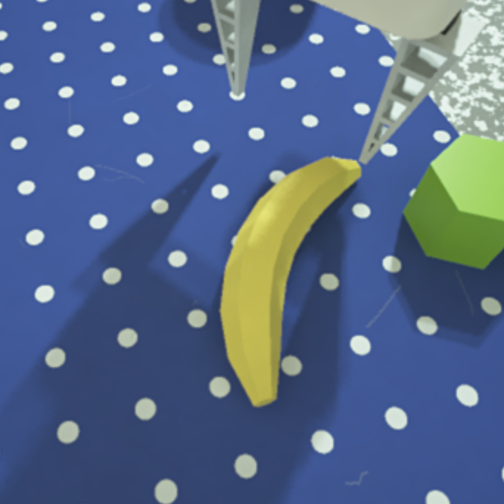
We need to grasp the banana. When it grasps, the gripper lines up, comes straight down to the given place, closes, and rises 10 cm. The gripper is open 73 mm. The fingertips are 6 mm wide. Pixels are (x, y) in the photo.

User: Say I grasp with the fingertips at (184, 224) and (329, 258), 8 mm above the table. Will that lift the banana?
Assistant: Yes.
